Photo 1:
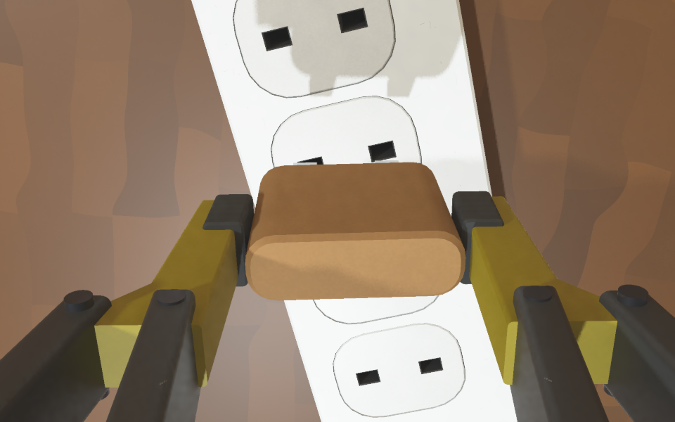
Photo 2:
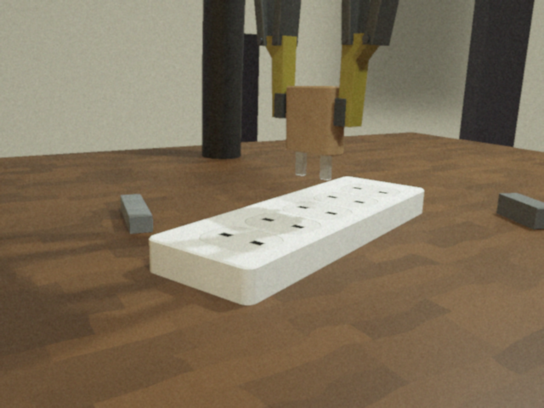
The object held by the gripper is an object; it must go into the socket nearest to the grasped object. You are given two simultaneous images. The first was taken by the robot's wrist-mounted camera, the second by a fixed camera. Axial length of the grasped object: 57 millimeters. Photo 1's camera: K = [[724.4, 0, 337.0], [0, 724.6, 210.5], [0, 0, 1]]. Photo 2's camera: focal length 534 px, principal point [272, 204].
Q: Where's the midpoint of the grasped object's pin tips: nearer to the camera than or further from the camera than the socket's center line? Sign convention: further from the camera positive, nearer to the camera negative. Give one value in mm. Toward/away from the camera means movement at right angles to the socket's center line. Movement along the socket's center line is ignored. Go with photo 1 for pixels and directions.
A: -6
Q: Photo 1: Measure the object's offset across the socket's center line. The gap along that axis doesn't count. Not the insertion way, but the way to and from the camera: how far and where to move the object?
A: 6 mm farther from the camera
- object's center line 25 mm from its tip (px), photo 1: [349, 204]
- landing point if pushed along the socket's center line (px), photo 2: [311, 211]
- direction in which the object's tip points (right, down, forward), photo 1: [-0.02, -0.40, 0.91]
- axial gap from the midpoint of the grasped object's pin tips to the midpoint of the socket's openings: 23 mm
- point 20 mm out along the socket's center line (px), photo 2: [318, 180]
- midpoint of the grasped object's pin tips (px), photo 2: [312, 177]
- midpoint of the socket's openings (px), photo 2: [317, 210]
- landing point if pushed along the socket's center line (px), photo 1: [346, 141]
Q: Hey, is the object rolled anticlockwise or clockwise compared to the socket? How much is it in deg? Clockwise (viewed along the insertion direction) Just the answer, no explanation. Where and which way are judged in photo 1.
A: 12.4° clockwise
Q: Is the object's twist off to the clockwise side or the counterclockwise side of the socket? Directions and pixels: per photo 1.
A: clockwise
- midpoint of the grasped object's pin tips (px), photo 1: [345, 167]
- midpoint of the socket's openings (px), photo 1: [346, 159]
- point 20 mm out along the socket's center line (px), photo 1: [346, 183]
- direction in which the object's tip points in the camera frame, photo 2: [-0.01, 0.98, 0.22]
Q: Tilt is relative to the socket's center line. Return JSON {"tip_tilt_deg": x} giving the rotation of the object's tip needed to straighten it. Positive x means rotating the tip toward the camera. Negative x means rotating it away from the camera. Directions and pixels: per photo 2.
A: {"tip_tilt_deg": -2.0}
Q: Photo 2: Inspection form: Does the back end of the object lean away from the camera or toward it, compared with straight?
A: The back end leans 2.0° away from the camera.
